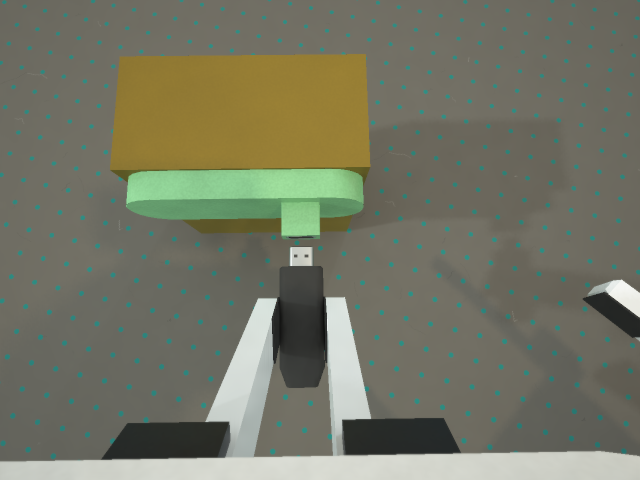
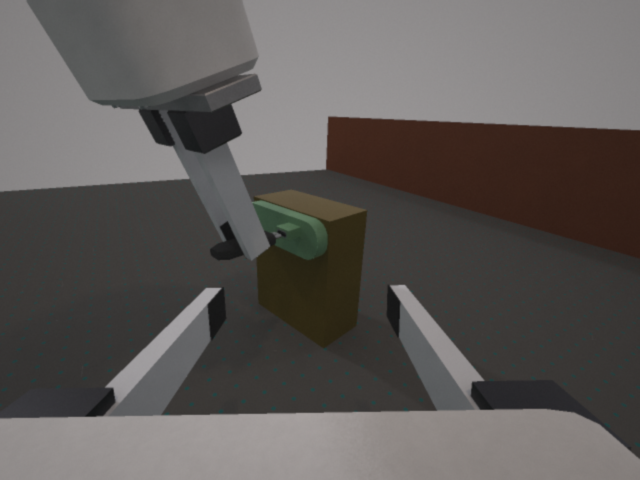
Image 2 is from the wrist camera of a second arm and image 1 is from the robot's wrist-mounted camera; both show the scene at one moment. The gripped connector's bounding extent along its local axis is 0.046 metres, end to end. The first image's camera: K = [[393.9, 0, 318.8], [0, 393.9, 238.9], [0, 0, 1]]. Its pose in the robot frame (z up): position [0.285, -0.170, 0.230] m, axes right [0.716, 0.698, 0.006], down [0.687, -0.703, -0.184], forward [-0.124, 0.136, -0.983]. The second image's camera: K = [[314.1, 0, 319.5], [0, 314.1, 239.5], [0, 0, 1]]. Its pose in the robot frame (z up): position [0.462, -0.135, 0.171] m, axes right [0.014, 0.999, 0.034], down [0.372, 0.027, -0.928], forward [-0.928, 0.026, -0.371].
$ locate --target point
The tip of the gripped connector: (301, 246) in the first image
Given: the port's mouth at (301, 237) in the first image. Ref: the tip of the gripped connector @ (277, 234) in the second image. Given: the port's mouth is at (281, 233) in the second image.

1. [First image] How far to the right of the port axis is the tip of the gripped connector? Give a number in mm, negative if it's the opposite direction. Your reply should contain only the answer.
0.0
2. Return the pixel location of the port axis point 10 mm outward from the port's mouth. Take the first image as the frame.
(301, 266)
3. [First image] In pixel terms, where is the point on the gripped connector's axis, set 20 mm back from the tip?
(301, 305)
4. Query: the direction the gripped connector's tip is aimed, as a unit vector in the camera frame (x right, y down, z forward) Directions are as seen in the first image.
[-0.02, -0.98, 0.17]
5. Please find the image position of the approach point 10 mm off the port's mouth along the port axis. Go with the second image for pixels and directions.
(269, 237)
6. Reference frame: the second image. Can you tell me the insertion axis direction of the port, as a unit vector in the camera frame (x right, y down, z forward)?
[0.69, -0.24, 0.68]
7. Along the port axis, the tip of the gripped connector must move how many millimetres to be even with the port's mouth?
3.3 mm
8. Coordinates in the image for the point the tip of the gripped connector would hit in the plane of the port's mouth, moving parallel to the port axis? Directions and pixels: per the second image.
(281, 233)
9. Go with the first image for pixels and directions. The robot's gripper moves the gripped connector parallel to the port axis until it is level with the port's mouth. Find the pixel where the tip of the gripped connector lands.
(301, 237)
